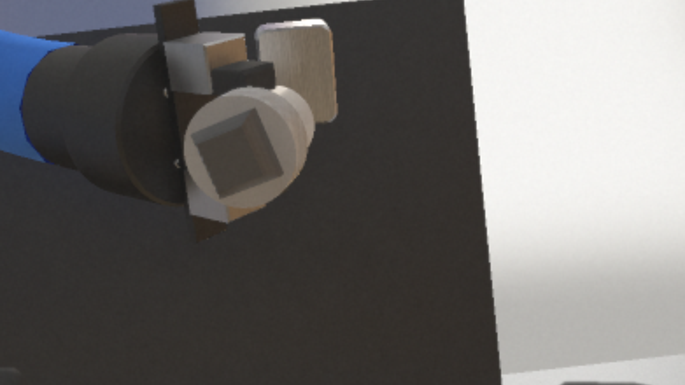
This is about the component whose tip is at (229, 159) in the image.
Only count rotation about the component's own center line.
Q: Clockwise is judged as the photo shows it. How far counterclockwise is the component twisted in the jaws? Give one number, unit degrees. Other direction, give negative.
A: 18.6

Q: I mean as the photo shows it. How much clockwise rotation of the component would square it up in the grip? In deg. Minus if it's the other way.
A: 18.6
